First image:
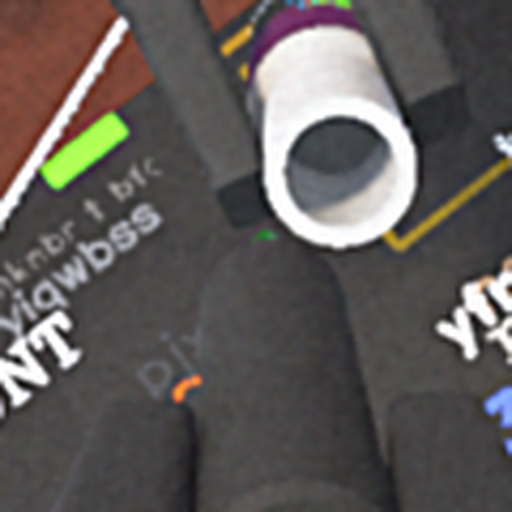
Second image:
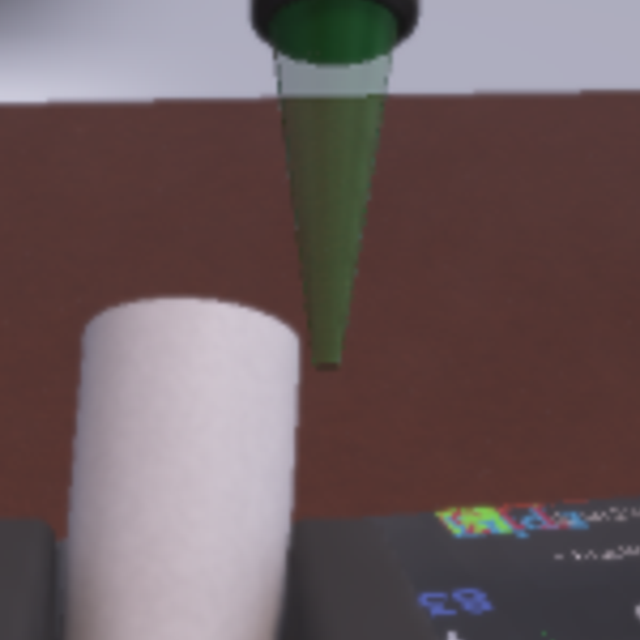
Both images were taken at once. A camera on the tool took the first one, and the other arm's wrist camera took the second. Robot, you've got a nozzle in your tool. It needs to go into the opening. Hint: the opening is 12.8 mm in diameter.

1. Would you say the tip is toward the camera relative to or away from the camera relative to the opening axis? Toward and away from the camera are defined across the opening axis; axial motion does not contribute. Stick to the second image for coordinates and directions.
Away
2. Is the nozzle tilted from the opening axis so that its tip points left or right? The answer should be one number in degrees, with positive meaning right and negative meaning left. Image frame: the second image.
1
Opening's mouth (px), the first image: (340, 171)
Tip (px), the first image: (266, 239)
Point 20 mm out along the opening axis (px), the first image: (348, 212)
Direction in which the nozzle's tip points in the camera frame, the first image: [-0.04, -0.33, 0.94]
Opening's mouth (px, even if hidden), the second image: (191, 342)
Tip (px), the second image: (326, 367)
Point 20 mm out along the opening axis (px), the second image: (207, 108)
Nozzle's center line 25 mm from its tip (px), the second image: (332, 79)
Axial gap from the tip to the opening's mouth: 0.2 mm
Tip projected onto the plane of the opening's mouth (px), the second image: (326, 369)
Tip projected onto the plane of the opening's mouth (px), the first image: (266, 239)
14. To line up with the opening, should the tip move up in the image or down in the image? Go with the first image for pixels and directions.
Up
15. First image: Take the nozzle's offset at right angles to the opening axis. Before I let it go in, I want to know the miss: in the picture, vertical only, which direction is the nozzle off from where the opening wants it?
Down
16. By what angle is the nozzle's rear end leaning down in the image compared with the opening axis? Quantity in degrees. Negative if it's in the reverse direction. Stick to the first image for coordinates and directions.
-1
